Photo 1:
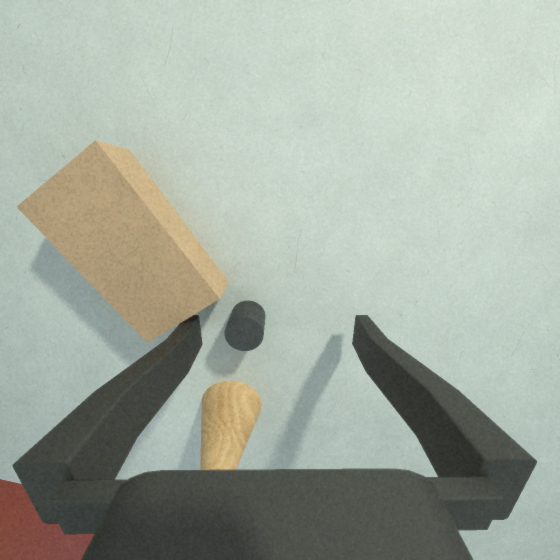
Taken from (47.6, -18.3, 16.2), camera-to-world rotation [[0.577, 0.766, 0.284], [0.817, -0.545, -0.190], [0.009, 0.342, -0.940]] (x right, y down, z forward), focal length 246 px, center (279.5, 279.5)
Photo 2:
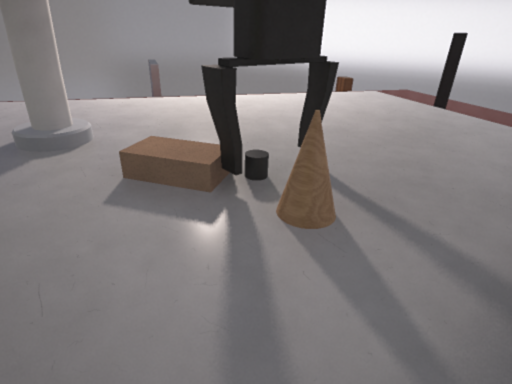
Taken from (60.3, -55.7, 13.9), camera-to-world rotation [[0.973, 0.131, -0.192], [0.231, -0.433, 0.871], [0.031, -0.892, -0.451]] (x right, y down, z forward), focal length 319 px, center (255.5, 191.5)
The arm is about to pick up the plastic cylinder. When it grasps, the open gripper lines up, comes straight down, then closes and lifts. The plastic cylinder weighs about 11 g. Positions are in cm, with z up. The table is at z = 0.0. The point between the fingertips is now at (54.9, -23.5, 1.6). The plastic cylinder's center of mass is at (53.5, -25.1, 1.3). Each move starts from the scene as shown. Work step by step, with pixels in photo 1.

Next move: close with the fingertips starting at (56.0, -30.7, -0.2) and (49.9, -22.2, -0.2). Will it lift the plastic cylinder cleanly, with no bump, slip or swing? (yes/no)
Open fingertips: (213, 372) and (250, 255)
Their height above the table: -0.2 cm
Way in: a finger hits the cone at (219, 399).
Answer: no

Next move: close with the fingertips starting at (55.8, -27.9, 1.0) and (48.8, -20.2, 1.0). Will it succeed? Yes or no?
Open fingertips: (236, 364) and (262, 226)
Their height above the table: 1.0 cm
Way in: clear.
The fingers overlap it by 1.6 cm from their tips.
Width at the pads: 2.4 cm
Once gripped, the pads press on it head-on.
Weight: about 11 g
Center of mass: (246, 324), 0.2 cm horizontally from the middle of where it's gripped
The pads can hold that.
Answer: Yes

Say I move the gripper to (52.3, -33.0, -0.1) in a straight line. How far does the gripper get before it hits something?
Path of the gripper's tip: (277, 330) to (159, 356)
Height above the table: 1.6 cm to -0.1 cm
After 0.3 cm, a finger hits the box at (173, 326).
Answer: About 0.3 cm
